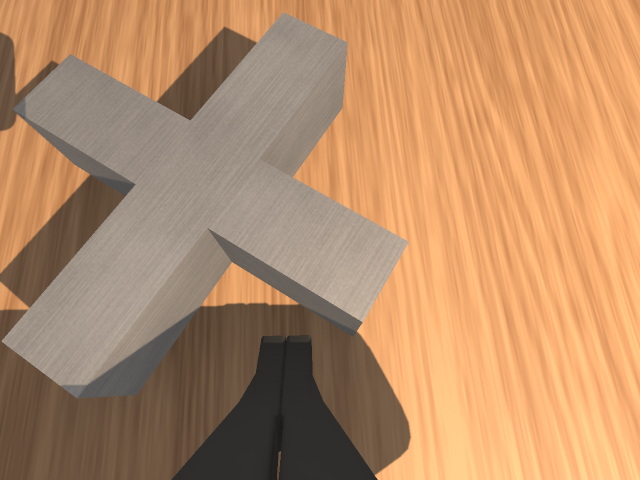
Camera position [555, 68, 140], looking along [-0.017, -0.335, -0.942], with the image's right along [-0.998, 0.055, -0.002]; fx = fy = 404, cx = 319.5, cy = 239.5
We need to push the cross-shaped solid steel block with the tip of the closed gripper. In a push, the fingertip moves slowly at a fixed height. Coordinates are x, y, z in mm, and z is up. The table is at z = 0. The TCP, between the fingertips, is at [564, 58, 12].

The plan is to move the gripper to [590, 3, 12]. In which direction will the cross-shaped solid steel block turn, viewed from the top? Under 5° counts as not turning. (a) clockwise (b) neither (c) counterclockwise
b
